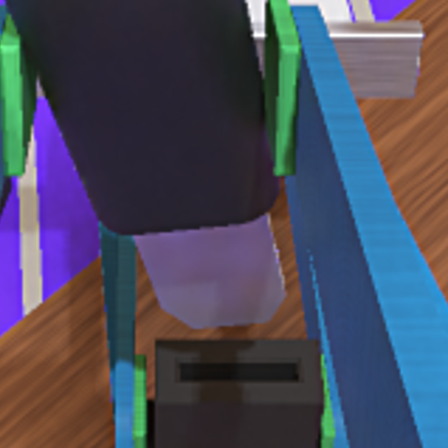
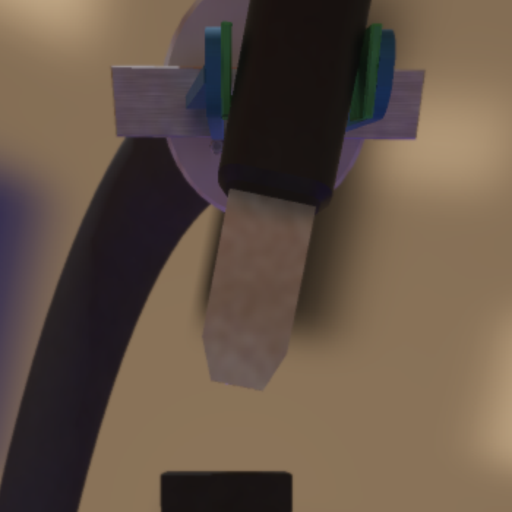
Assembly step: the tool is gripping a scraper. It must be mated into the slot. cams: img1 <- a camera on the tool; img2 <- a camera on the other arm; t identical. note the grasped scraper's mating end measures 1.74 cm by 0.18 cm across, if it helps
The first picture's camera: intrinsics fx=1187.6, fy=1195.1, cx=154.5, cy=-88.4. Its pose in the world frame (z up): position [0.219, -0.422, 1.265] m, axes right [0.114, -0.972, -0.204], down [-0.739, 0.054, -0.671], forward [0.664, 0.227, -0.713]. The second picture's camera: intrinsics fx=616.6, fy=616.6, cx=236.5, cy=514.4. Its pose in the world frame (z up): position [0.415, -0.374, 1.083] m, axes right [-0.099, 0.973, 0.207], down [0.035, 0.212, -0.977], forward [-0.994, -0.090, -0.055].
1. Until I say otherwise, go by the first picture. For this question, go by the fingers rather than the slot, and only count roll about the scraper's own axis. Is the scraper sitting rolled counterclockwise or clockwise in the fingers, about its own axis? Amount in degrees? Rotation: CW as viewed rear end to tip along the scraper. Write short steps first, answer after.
Across its tip, its midline runs from x=194, y=325 to x=268, y=319
Square in the fingers, that would run from x=194, y=325 to x=268, y=319
So it's rolled about 0°
=> 0°
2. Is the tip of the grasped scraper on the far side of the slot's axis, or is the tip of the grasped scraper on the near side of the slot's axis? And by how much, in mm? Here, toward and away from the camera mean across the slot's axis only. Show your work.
The first picture: tip at x=231, y=322, slot at x=238, y=369
The second picture: tip at x=236, y=385, slot at x=226, y=472
Let g be the gap along the axis, d the offset away from the first picture's camera, and s the offset to the right in the first picture
s ≈ -1.9 mm
In the first picture it looks 6.1 mm out along the axis: 0.43 g + 0.9 d + 0.01 s = 6.1
In the second picture it looks 17.5 mm out along the axis: 1.0 g - 0.04 d + 0.01 s = 17.5
Solving: g = 17.5 mm, d = -1.5 mm
=> near side, 1.5 mm
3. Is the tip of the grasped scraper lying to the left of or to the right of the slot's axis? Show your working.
Tip at x=231, y=322, slot at x=238, y=369
Gap along the axis ≈ 17.5 mm
Pushed straight in, it lands at x=225, y=378
Its miss has a component of 12.3 px left
Scale that way ≈ 6.53 px/mm
Offset = 12.3 / 6.53 = 1.9 mm
=> left
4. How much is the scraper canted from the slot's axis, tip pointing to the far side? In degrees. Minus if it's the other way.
3
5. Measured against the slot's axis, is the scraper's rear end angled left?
yes
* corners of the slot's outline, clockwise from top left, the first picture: x=179, y=361, x=297, y=361, x=298, y=378, x=179, y=378
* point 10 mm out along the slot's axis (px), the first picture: x=242, y=338
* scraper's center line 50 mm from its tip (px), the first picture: x=168, y=123
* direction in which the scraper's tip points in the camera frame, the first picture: [0.19, 0.69, 0.70]
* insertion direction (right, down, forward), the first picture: [0.00, 0.72, 0.69]
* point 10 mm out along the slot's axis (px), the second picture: x=226, y=422
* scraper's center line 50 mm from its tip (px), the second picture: x=285, y=132
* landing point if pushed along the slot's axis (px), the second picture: x=236, y=471
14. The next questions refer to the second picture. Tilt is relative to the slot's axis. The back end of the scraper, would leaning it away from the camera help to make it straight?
No
